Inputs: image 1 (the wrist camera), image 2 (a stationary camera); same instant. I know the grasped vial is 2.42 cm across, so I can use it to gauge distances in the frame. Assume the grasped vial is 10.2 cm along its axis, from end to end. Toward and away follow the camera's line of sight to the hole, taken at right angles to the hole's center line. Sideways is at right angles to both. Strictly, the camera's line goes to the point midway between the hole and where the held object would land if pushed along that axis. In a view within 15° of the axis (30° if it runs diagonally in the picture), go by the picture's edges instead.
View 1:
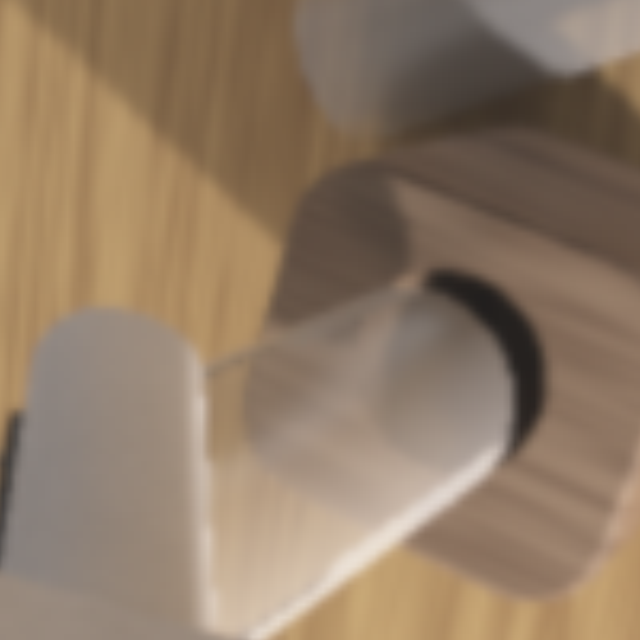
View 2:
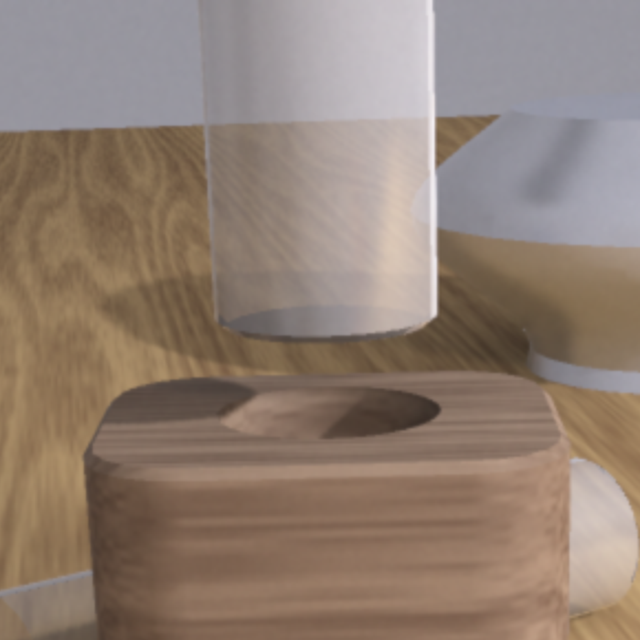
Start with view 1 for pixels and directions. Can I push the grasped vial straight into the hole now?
Yes. It's lined up and straight, so slide it straight in.
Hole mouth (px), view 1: (449, 373)
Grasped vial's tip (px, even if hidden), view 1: (415, 392)
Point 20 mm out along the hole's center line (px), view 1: (376, 414)
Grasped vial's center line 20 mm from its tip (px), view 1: (335, 438)
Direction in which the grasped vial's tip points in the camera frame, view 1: [0.53, -0.15, 0.83]
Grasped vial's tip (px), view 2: (326, 323)
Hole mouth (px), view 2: (329, 411)
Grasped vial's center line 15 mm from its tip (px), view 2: (321, 182)
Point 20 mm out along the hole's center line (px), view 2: (322, 228)
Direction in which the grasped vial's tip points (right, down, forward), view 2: [0.02, 0.94, 0.35]
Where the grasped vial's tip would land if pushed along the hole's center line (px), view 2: (329, 411)
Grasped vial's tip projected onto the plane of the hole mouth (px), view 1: (449, 372)
